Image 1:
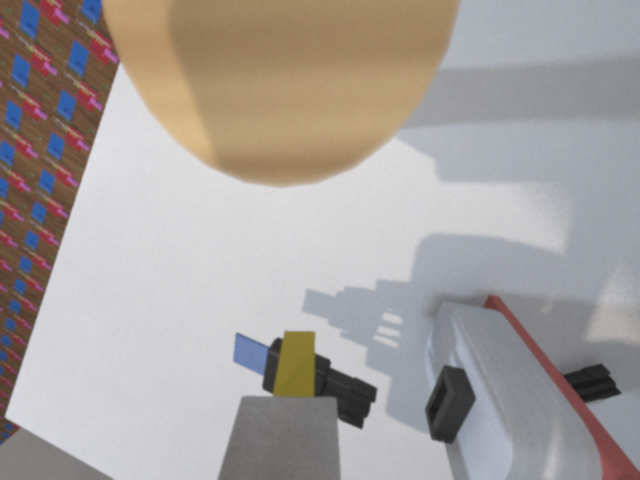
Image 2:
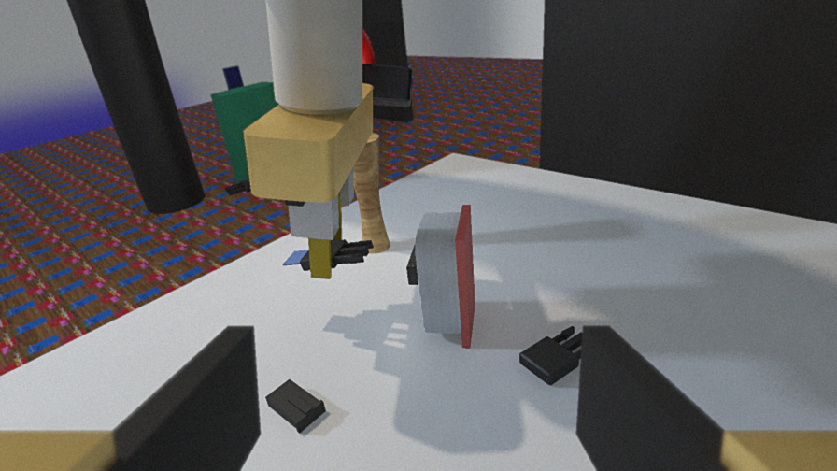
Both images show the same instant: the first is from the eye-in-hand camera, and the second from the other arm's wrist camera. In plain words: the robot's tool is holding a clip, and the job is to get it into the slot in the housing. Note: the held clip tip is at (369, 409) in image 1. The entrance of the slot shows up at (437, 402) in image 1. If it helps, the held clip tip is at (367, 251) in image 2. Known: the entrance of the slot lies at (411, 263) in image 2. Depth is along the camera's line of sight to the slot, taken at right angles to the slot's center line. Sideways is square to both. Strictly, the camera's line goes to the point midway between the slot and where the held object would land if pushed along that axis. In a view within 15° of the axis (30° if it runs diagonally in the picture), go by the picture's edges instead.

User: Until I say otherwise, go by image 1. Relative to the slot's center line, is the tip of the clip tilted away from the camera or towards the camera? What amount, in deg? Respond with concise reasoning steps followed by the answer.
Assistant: If it were straight, the clip would be seen about 81° from end-on
It's seen about 82° from end-on
Its rear end leans 82 - 81 = 1° away from the camera, so its tip points towards the camera
So: 1° towards
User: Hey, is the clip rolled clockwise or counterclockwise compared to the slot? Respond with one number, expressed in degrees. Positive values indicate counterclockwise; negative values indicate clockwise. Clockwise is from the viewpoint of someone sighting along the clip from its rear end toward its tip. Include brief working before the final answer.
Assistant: Across its tip, its midline runs from (368, 415) to (370, 402)
Matched to the slot, that would run from (368, 415) to (370, 402)
So it's rolled about 0°
So: 0
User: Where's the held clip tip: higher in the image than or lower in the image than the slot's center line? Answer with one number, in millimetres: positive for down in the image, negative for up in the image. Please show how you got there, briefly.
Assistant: Tip at (369, 409), slot at (437, 402)
Gap along the axis ≈ 25.5 mm
Pushed straight in, it lands at (443, 426)
Its miss has a component of 22.7 px down in the image
Scale that way ≈ 3.27 px/mm
Offset = 22.7 / 3.27 = 6.9 mm
So: 6.9
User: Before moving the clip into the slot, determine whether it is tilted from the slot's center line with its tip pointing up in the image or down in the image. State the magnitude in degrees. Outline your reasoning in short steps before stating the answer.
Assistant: Tip at (369, 409)
30 mm back along its center line: (292, 373)
If it were straight, that would be at (287, 390)
The difference has a component of 17.3 px up in the image
At about 3.09 px/mm, that's 17.3 / 3.09 = 5.6 mm
Its rear end leans asin(5.6 / 30) = 11° that way, so its tip points down in the image
So: 11° down
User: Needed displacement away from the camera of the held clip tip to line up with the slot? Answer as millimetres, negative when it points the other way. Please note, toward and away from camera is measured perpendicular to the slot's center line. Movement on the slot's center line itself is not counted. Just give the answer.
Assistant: 5.1
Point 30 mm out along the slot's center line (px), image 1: (357, 384)
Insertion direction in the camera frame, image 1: [0.98, 0.17, -0.10]
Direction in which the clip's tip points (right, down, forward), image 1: [0.93, 0.31, -0.20]
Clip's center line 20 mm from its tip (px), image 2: (337, 253)
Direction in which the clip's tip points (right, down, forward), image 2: [0.93, -0.10, -0.35]
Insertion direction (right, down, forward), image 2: [0.98, 0.00, -0.20]
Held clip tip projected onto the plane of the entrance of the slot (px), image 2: (409, 251)
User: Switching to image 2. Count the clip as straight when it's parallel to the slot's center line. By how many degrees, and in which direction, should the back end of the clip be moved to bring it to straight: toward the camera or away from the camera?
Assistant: 10°, toward the camera
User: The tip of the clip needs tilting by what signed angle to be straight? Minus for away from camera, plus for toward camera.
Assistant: -10°
